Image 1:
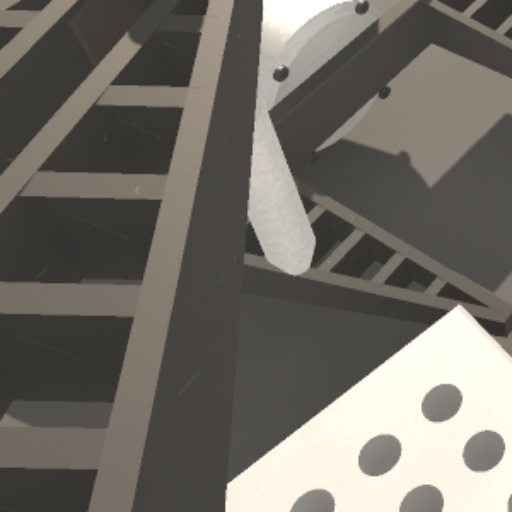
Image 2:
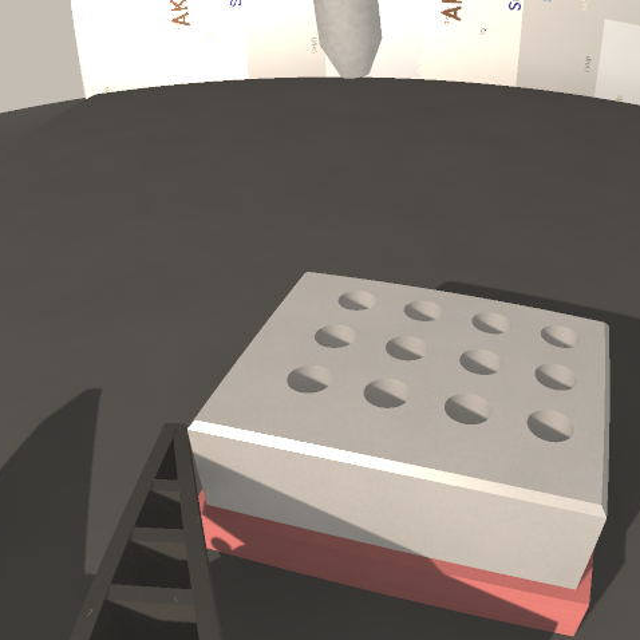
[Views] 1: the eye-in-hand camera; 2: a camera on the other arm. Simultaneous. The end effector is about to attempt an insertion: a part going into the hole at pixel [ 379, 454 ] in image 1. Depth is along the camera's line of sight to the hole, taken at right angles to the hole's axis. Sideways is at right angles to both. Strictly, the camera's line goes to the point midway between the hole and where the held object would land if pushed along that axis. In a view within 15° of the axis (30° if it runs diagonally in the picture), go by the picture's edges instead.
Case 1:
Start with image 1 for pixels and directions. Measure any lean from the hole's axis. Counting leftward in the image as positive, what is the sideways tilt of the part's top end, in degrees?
-3°
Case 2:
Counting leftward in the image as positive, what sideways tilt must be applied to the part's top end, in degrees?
3°
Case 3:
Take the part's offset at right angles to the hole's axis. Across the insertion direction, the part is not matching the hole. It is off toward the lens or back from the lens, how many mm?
Back from the lens, 8.2 mm.
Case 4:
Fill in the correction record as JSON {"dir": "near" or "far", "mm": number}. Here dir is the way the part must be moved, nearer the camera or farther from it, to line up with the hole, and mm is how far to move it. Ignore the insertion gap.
{"dir": "near", "mm": 8.2}
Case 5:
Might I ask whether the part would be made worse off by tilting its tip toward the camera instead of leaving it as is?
Yes
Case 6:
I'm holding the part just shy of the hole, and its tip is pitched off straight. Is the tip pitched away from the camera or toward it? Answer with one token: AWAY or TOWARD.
TOWARD
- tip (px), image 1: [298, 266]
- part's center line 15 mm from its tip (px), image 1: [275, 210]
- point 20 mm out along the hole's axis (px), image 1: [358, 415]
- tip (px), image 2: [355, 74]
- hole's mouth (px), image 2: [387, 392]
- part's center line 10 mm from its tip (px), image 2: [346, 9]
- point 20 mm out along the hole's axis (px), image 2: [389, 308]
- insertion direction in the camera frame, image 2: [-0.01, 0.69, 0.72]
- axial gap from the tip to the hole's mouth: 64.2 mm
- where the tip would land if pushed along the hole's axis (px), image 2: [357, 413]
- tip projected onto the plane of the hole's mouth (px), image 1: [376, 419]
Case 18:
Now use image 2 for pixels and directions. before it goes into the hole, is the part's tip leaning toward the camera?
no
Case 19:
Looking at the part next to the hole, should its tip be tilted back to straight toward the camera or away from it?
Its tip should be tilted back toward the camera.
